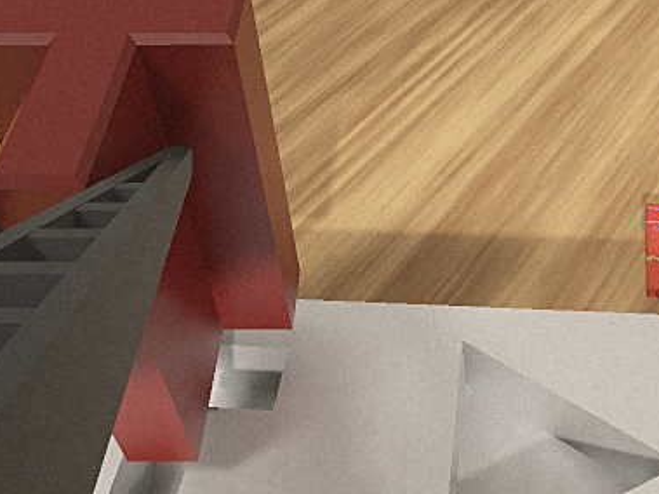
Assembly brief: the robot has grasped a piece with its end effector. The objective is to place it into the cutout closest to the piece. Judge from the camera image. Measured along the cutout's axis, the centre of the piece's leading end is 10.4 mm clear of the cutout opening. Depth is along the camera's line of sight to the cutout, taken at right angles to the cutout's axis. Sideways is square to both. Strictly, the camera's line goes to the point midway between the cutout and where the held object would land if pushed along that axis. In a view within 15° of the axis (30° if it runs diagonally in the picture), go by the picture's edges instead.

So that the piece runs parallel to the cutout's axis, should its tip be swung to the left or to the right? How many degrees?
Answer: Right, 1°
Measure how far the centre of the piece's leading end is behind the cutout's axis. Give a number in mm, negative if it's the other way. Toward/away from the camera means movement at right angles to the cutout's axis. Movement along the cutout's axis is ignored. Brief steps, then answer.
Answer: Tip at (186, 361), cutout at (164, 433)
Gap along the axis ≈ 10.4 mm
Pushed straight in, it lands at (198, 391)
Its miss has a component of 20.1 px away from the viewer
Scale that way ≈ 4.24 px/mm
Offset = 20.1 / 4.24 = 4.7 mm
Final answer: +4.7
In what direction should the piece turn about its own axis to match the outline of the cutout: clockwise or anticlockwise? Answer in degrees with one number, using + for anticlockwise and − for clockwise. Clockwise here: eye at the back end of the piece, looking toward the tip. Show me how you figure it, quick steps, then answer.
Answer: Across its tip, its midline runs from (89, 361) to (283, 361)
Matched to the cutout, that would run from (92, 353) to (281, 370)
So it's rolled about 5° anticlockwise
Final answer: -5
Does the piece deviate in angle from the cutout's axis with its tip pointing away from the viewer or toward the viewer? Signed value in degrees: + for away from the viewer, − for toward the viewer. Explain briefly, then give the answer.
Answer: If it were straight, the piece would be seen about 38° from end-on
It's seen about 32° from end-on
Its back end leans 38 - 32 = 6° toward the viewer, so its tip points away from the viewer
Final answer: +6
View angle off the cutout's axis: 35°
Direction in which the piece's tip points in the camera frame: [0.00, 0.73, 0.69]
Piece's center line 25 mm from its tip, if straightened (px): (152, 279)
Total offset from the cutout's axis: 10.0 mm
